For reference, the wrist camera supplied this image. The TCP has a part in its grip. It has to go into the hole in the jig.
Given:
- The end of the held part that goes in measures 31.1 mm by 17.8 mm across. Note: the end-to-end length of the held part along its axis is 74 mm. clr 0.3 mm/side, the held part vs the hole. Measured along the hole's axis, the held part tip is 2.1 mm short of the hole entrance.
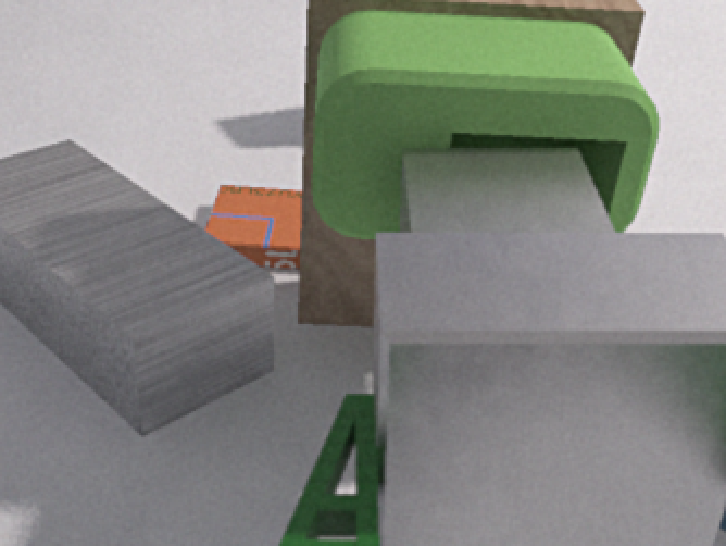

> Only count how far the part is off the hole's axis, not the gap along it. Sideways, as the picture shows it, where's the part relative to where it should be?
Too far left
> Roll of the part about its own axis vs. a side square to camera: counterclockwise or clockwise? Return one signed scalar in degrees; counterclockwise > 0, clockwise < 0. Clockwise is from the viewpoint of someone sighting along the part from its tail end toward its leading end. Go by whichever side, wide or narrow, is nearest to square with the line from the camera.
-17.2
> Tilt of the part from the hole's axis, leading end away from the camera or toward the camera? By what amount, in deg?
0.0°
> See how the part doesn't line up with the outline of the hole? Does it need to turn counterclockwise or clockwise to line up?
clockwise
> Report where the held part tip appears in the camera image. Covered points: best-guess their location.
(485, 193)
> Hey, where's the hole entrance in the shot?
(531, 182)
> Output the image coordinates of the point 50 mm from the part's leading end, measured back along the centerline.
(527, 360)
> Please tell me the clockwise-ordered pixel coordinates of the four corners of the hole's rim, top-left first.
(451, 132), (627, 141), (605, 230), (440, 222)
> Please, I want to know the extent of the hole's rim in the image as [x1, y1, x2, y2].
[440, 132, 627, 230]
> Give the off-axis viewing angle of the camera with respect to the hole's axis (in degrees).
29.0°
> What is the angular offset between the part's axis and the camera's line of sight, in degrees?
28.8°
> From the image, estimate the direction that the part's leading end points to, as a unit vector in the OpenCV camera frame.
[0.00, -0.59, 0.81]
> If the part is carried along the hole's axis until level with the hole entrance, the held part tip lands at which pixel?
(484, 187)
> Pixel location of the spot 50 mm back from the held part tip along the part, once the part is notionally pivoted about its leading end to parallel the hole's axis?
(527, 360)
